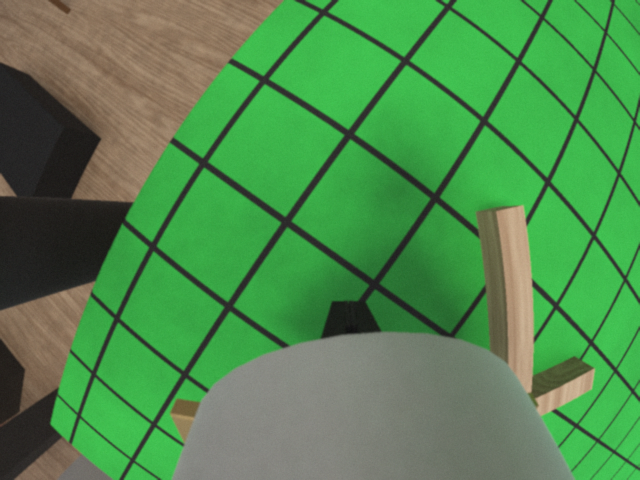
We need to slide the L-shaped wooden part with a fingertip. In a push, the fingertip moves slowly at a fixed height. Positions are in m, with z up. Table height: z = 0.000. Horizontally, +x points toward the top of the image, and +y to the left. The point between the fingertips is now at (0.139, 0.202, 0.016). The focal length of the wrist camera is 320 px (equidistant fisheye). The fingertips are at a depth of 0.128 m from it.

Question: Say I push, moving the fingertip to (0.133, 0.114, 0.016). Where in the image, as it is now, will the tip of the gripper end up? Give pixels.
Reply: (530, 308)

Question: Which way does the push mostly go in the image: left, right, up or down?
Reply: right

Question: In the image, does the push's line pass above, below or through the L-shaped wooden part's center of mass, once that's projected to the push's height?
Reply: Above it

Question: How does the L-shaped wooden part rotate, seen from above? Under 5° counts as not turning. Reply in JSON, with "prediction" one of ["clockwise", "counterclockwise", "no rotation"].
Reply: {"prediction": "clockwise"}
